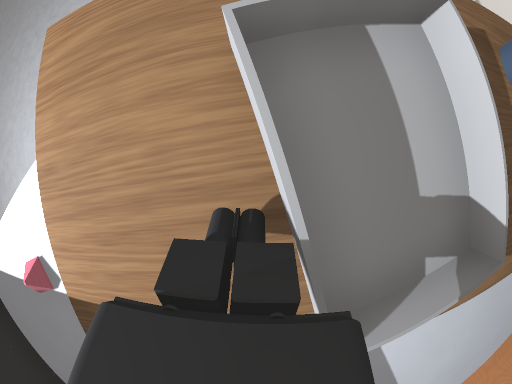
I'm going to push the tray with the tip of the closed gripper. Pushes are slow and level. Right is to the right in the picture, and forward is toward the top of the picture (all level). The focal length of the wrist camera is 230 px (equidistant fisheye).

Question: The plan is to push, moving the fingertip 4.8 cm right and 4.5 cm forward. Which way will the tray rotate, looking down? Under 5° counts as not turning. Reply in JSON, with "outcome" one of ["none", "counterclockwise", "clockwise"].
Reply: {"outcome": "clockwise"}

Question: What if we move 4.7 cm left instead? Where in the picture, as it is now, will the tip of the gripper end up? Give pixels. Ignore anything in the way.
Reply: (158, 222)
